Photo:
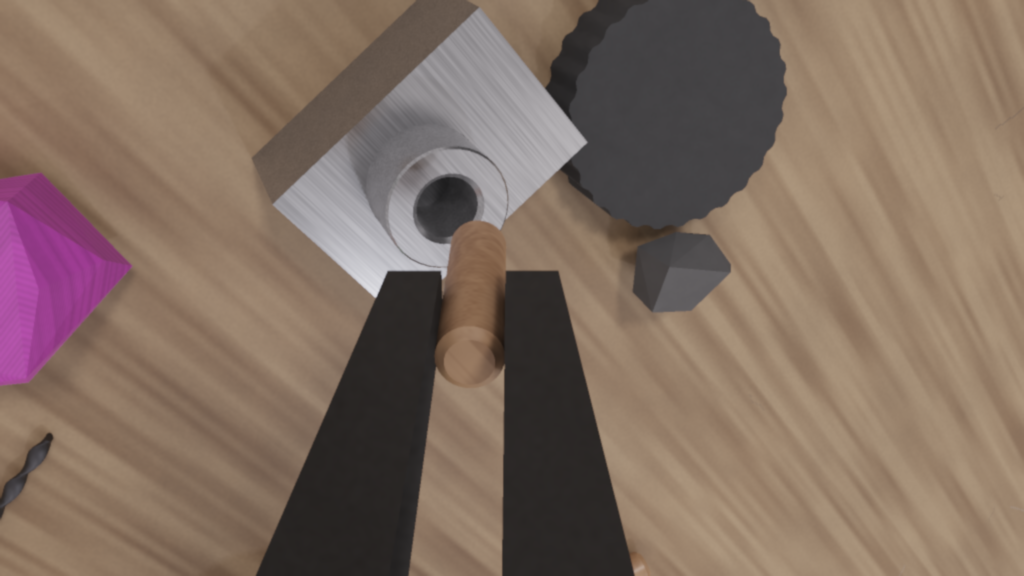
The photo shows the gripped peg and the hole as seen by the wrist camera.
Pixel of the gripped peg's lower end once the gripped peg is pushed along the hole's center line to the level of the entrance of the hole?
(446, 207)
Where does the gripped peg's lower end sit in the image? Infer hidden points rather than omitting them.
(478, 243)
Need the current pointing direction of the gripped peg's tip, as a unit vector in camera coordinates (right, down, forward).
[0.00, -0.42, 0.91]
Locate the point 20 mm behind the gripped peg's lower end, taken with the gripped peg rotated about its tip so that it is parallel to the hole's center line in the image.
(527, 298)
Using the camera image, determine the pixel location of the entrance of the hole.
(449, 209)
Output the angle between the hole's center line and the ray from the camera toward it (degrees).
27.3
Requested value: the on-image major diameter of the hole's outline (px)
65
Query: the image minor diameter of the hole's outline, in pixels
57
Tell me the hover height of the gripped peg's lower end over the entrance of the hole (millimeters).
16
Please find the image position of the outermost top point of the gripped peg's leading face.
(478, 225)
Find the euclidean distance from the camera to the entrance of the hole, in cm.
16.5 cm
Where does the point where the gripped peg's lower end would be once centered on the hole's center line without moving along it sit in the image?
(481, 245)
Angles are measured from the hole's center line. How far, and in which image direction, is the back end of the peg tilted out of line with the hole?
21.0° to the left
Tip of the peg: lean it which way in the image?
Left
